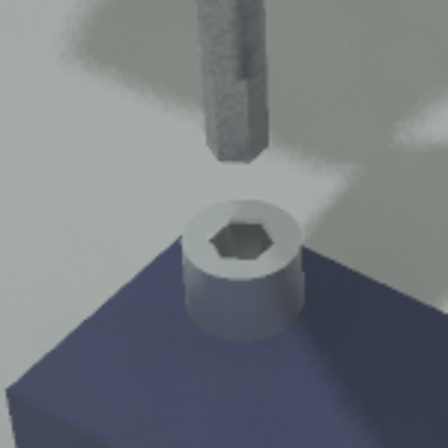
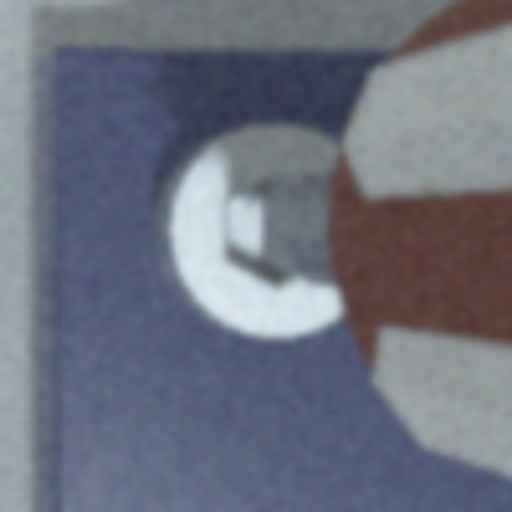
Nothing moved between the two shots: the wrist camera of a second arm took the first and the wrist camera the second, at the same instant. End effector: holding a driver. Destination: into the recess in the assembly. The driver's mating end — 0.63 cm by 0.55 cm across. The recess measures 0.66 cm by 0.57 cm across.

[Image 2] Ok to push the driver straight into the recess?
Yes. It's lined up and straight, so push it straight in.
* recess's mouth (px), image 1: (241,238)
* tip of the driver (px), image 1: (237,147)
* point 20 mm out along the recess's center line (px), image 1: (234,73)
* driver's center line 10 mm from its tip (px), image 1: (233,60)
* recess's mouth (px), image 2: (277,229)
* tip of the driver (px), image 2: (309,228)
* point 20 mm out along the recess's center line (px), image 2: (336,227)
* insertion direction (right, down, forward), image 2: [-0.09, 0.01, 1.00]
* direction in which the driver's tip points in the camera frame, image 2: [-0.09, 0.00, 1.00]
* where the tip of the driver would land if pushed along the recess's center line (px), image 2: (277,230)
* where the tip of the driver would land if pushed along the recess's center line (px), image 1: (241,238)
